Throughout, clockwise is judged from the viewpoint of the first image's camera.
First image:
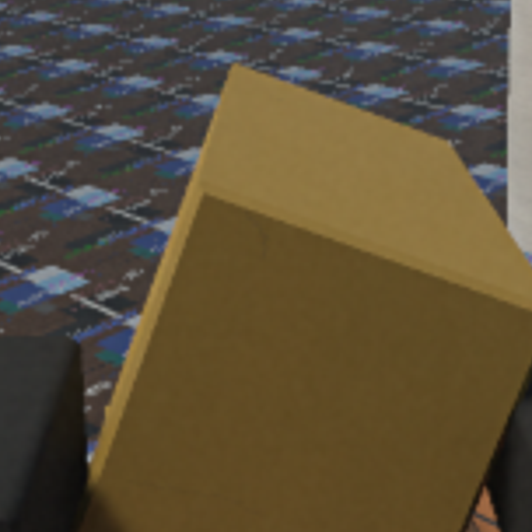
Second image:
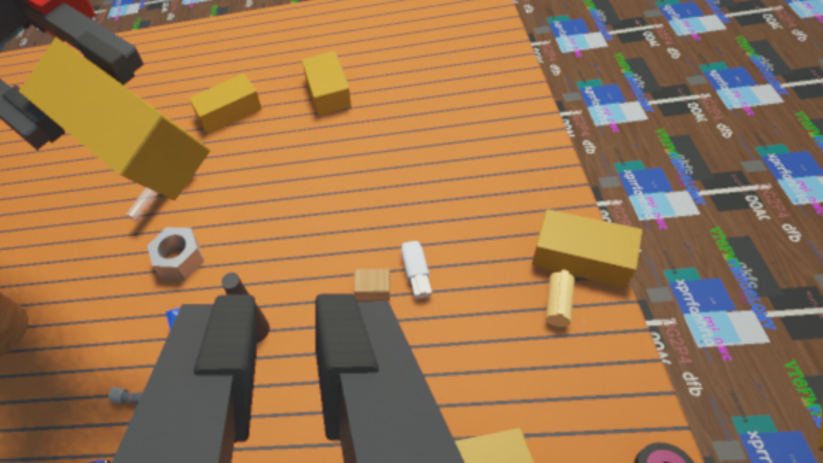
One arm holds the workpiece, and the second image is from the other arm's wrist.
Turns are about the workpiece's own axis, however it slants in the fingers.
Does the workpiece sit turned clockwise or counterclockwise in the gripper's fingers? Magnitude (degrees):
clockwise, 21 deg

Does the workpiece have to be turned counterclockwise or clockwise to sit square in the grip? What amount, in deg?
counterclockwise, 21 deg

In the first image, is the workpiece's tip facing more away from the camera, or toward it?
away
